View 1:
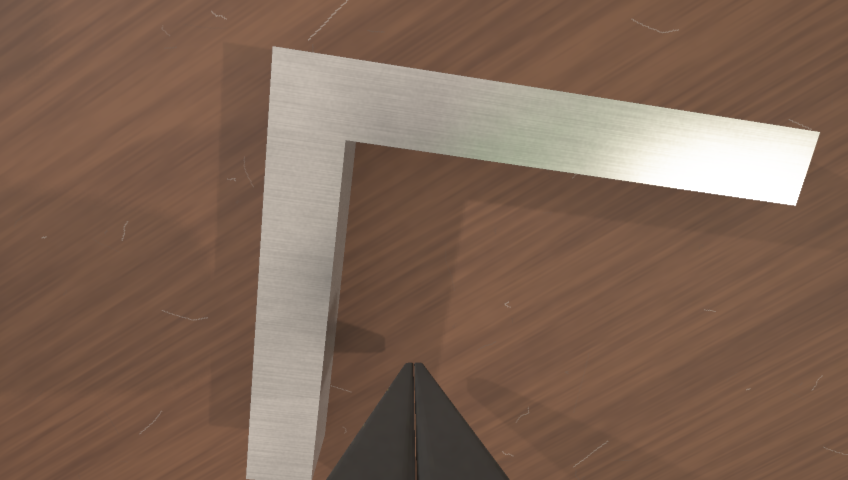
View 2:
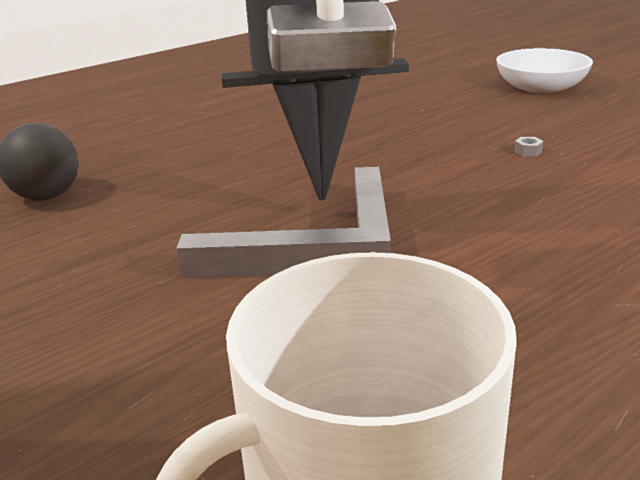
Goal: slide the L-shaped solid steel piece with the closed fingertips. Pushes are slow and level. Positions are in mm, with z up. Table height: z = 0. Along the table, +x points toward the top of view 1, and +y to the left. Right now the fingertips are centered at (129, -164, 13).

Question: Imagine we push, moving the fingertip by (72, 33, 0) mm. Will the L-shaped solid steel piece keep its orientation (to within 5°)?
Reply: No

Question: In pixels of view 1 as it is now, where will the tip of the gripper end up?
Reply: (276, 107)

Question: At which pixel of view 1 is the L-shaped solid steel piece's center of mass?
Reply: (432, 209)

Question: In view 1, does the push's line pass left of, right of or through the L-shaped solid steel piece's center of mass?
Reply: Left of it
